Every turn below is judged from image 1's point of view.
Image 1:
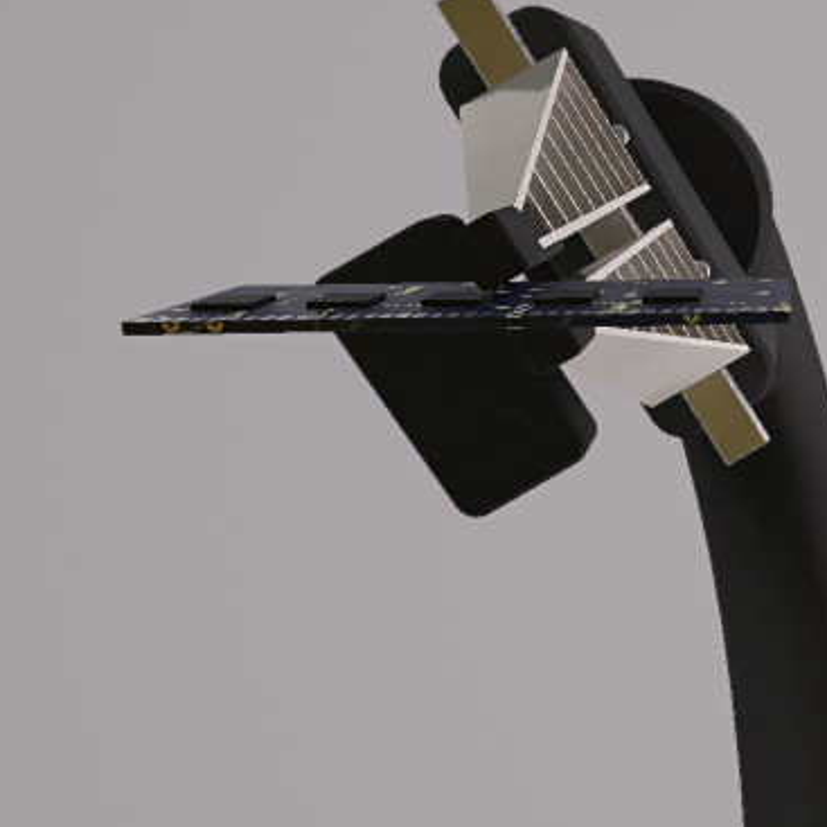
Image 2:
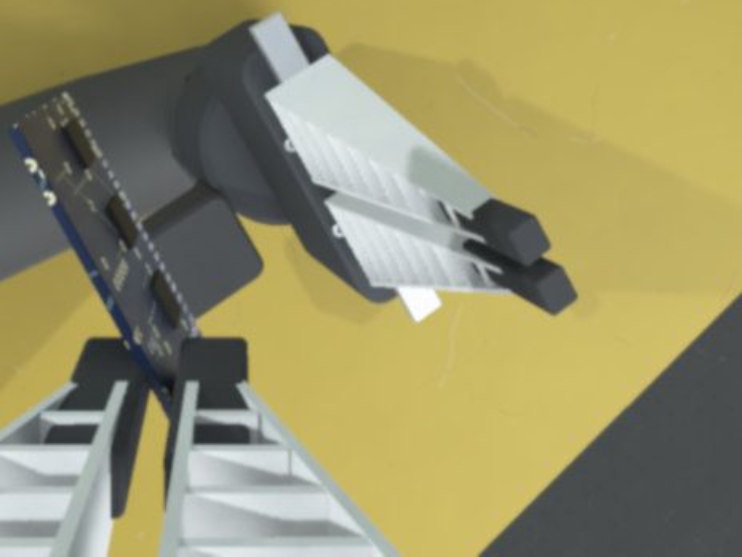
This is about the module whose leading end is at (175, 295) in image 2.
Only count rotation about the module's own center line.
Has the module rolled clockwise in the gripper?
yes
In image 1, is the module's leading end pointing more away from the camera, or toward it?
toward
